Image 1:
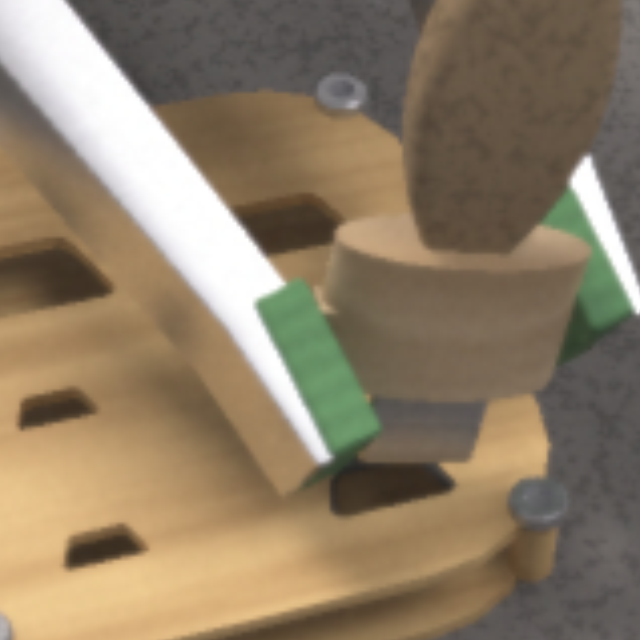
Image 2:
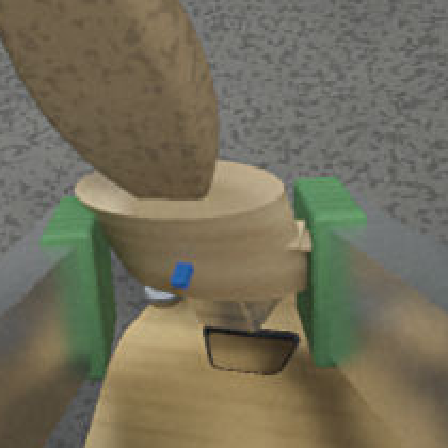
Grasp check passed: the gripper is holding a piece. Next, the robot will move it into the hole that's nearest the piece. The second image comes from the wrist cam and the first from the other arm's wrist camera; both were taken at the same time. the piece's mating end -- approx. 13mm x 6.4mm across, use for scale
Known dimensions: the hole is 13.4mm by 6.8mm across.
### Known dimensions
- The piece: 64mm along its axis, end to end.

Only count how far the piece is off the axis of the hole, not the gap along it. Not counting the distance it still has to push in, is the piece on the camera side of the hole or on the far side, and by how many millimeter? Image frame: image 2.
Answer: On the far side, 2.1 mm.
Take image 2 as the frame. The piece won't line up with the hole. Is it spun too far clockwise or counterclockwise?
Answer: It's spun 8° too far clockwise.
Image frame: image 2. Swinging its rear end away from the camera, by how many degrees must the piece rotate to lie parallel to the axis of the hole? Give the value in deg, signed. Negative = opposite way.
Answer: 1
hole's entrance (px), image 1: [385, 478]
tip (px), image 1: [408, 444]
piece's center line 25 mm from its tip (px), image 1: [461, 259]
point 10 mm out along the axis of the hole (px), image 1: [388, 418]
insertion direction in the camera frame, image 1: [-0.06, 0.61, 0.79]
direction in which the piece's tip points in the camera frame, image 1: [-0.23, 0.69, 0.68]
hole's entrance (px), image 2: [248, 349]
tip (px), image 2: [235, 310]
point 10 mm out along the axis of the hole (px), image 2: [245, 310]
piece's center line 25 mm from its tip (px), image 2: [178, 200]
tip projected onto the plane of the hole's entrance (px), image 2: [237, 338]
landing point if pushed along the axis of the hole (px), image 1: [406, 486]
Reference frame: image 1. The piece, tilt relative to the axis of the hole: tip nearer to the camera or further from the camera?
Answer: nearer
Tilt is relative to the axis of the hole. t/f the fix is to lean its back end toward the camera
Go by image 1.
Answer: true
